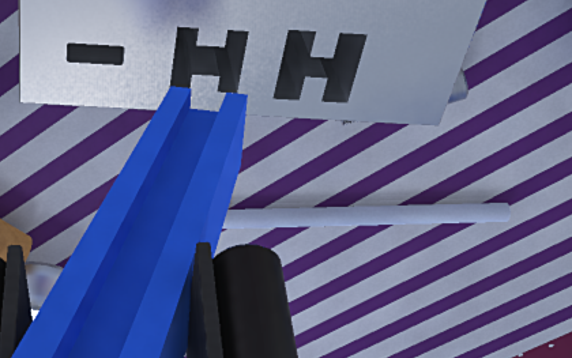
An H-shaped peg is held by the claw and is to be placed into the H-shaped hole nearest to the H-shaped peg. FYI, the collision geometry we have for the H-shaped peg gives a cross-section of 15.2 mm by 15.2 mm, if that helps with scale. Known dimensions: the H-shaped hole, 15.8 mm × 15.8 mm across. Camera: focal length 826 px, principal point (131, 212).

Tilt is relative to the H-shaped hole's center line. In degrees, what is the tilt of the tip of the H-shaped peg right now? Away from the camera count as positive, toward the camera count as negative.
+14.6°
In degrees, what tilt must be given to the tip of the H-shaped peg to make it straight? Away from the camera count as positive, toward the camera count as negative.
-14.6°
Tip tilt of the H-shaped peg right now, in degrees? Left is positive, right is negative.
-12.2°
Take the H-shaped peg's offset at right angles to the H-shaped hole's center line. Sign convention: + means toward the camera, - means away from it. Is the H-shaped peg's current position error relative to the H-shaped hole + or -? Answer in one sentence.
The error is +.
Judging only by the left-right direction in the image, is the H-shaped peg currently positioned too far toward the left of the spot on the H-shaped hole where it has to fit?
Yes
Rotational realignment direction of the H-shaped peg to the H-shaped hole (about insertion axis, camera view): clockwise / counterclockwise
clockwise
